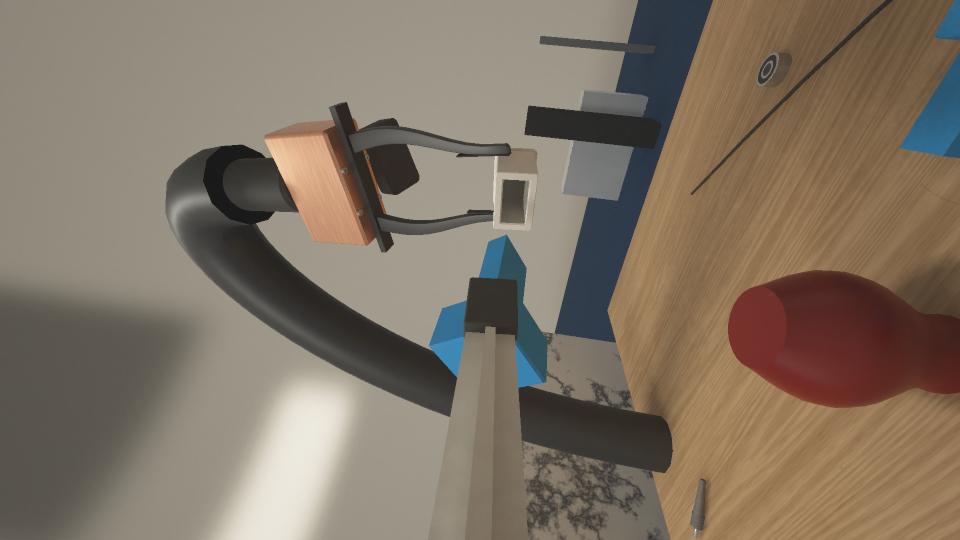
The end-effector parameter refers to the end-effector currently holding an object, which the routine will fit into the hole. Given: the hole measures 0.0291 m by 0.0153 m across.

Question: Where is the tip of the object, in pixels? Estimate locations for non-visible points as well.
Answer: x=507, y=255
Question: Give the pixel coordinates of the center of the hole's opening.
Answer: x=514, y=203
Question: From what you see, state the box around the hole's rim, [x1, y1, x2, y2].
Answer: [500, 180, 529, 224]
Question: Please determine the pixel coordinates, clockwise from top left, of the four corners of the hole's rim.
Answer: x=503, y=180, x=529, y=181, x=524, y=224, x=500, y=223
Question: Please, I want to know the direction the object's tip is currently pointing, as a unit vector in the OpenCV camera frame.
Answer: [0.17, -0.61, 0.77]
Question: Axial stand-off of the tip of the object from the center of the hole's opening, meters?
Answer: 0.0295 m
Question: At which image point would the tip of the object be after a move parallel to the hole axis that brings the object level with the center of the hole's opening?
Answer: x=508, y=228
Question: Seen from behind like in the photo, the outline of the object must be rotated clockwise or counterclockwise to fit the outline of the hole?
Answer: clockwise
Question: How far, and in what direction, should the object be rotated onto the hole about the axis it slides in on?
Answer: 31.4 degrees clockwise
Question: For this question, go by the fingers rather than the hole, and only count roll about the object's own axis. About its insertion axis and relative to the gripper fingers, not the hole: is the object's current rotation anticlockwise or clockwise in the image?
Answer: anticlockwise
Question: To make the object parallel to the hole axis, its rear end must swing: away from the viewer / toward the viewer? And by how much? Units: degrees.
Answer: 0.4° away
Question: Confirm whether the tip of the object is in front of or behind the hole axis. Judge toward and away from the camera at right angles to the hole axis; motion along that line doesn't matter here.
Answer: behind
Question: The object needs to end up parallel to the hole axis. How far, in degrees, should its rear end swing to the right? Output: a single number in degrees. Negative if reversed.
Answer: 5.8
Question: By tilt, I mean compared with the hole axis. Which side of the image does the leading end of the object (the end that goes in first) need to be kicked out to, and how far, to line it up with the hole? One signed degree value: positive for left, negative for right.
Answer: 5.8°
